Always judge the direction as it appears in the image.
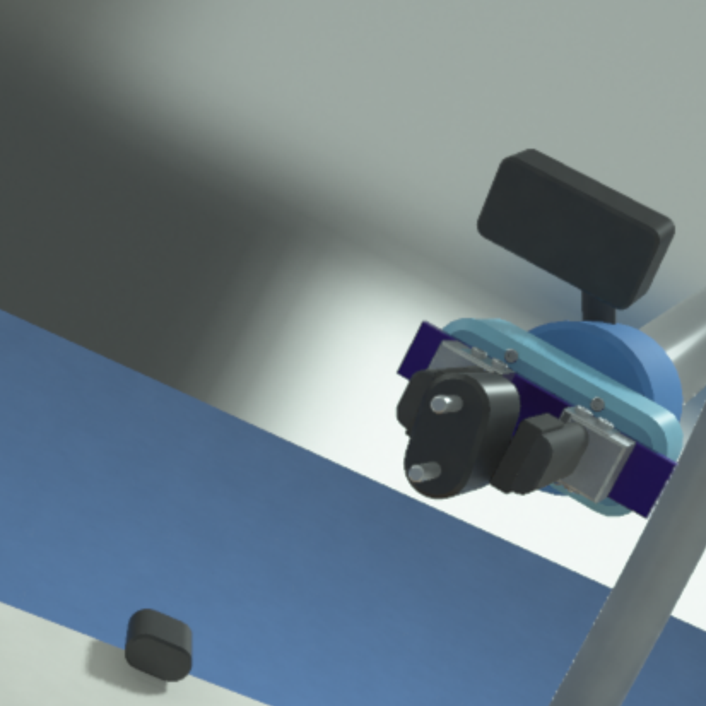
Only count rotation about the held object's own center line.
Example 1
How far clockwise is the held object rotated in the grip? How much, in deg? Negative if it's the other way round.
-10
